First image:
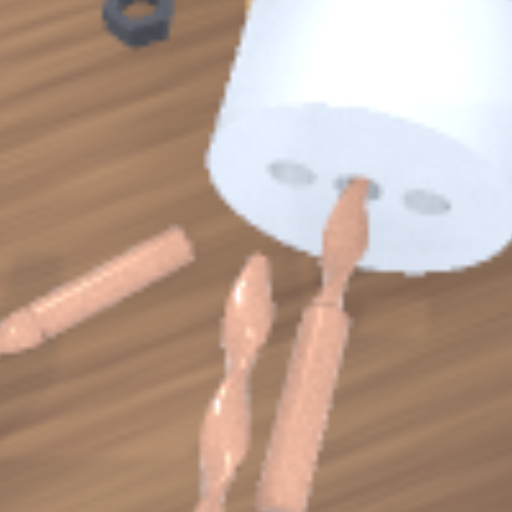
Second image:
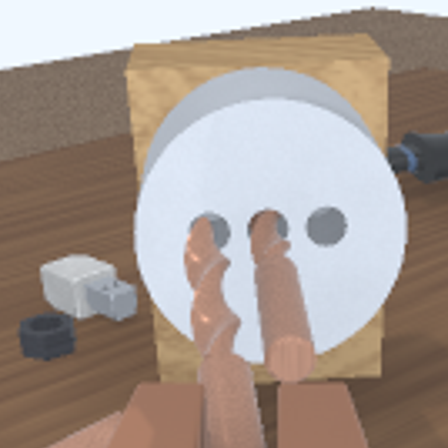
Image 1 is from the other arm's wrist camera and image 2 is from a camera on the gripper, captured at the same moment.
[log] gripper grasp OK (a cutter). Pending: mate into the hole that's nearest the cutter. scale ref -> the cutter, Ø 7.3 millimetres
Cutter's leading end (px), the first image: (259, 262)
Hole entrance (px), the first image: (291, 174)
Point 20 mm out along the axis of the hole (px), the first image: (261, 285)
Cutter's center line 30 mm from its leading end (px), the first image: (221, 455)
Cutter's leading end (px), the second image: (203, 237)
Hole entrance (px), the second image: (209, 233)
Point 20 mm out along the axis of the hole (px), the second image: (210, 273)
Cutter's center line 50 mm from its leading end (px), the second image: (230, 416)
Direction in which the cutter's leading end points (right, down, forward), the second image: [-0.13, -0.63, 0.77]
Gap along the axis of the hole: 19.1 mm
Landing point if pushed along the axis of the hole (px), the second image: (203, 201)
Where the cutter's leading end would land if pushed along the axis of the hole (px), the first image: (288, 154)
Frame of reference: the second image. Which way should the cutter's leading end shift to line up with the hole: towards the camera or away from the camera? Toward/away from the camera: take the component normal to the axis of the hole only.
Away
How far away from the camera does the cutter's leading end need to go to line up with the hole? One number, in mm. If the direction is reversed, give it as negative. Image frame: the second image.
5.9
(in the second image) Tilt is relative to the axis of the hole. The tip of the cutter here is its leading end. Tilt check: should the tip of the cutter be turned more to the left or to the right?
right
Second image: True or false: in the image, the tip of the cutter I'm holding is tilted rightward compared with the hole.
False
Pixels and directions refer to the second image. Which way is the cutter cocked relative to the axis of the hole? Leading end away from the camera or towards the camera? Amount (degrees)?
Towards, 7°
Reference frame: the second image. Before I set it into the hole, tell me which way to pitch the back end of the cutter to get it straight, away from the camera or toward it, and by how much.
Toward the camera by 7°
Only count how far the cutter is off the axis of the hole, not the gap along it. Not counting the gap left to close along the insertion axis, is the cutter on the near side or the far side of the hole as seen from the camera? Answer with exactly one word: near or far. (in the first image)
near
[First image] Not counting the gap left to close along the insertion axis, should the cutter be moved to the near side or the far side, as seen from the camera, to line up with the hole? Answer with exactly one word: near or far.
far
